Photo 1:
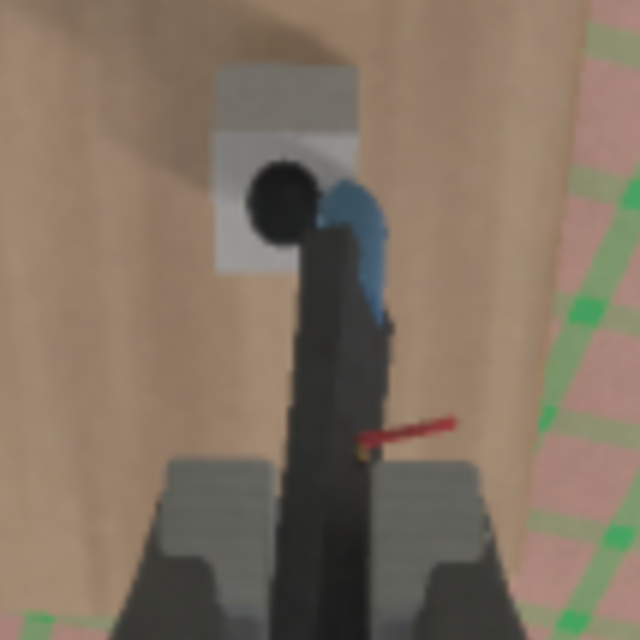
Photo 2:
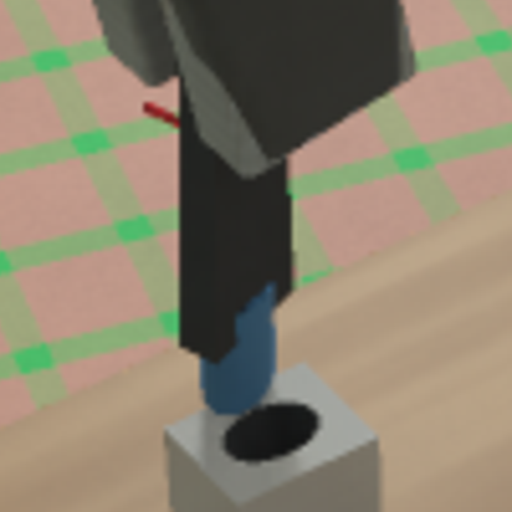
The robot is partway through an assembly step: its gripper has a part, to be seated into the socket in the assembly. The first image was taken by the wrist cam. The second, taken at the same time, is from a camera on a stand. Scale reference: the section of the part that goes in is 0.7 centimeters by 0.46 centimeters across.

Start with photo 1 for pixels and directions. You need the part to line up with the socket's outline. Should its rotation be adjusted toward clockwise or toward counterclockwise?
It should be adjusted toward clockwise.
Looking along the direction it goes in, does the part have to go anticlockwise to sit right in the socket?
No
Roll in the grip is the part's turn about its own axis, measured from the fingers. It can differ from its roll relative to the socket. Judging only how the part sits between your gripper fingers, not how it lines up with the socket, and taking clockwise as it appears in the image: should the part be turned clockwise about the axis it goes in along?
Yes
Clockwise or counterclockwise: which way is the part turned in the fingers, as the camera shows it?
counterclockwise
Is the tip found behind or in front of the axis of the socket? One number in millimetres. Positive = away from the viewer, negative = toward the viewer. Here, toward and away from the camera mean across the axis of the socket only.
0
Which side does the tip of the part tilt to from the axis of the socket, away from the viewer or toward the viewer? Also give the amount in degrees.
toward, 1°
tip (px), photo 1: [354, 212]
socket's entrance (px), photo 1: [284, 205]
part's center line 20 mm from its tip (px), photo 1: [338, 403]
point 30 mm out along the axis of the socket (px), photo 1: [271, 502]
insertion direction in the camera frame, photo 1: [0.00, -0.71, 0.71]
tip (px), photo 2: [238, 390]
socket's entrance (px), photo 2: [271, 432]
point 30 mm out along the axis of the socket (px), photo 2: [252, 117]
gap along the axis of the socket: 0 mm
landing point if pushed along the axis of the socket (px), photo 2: [238, 393]
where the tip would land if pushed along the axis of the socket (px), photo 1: [354, 210]
